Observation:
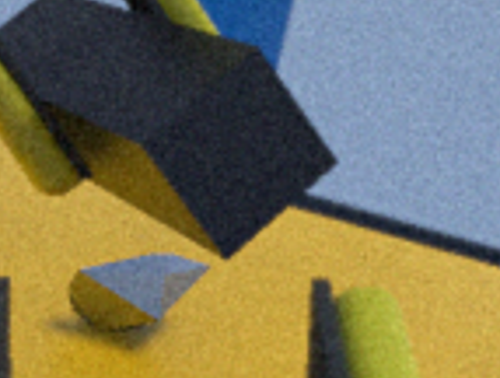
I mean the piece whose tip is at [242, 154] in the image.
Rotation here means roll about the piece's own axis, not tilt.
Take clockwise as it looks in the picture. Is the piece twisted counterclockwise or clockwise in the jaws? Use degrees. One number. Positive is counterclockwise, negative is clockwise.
+5
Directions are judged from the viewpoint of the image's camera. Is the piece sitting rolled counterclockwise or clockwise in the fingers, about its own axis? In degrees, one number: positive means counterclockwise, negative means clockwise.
+5
